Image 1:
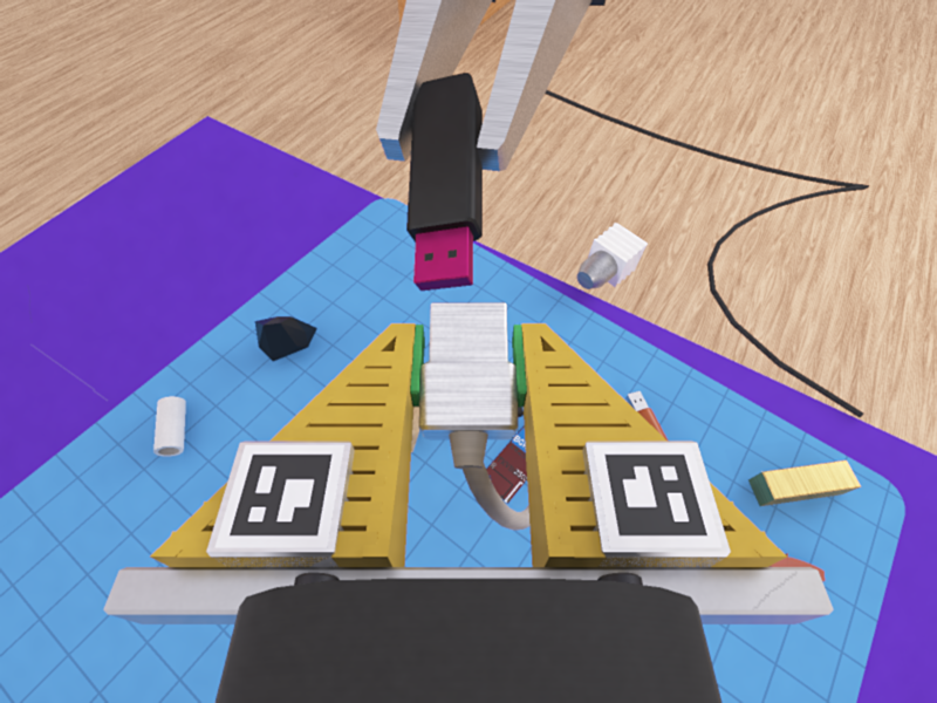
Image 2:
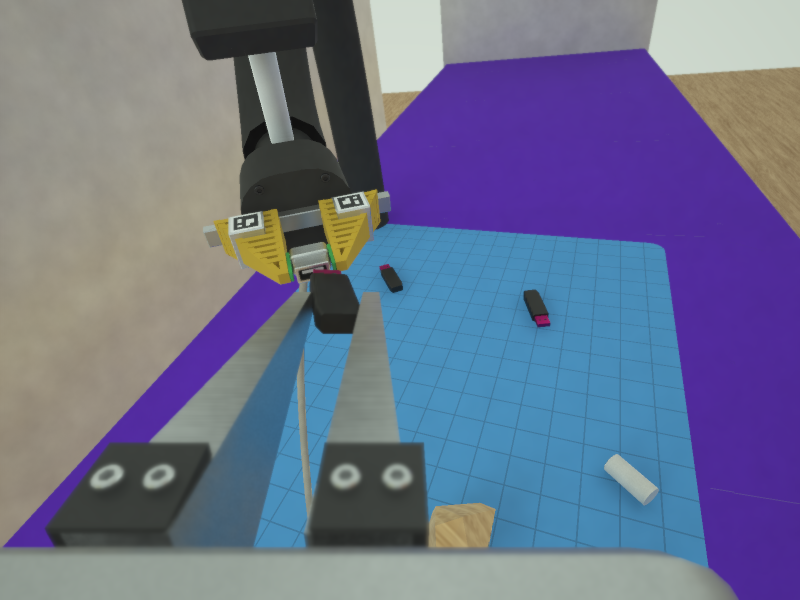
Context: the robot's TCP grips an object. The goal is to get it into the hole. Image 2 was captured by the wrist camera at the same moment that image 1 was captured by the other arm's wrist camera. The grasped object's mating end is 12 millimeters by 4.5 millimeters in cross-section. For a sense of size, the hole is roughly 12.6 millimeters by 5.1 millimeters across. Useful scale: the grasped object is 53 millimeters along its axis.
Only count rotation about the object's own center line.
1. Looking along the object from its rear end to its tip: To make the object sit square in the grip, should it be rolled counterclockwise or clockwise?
counterclockwise

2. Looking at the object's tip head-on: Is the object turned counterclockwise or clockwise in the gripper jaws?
counterclockwise

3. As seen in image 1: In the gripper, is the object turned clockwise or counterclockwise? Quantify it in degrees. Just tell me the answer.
counterclockwise, 6.8 deg
